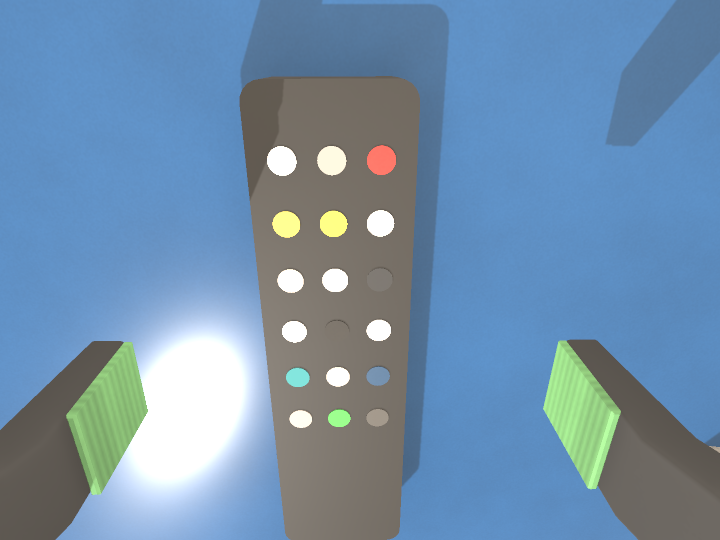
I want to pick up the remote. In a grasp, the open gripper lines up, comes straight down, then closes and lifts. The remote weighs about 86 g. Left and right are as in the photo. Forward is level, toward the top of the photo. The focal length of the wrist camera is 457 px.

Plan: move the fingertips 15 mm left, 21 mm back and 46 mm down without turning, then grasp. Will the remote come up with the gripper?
Yes.

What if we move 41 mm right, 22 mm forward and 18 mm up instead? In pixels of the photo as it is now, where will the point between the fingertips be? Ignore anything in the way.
(608, 331)

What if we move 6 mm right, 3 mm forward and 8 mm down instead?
(373, 342)
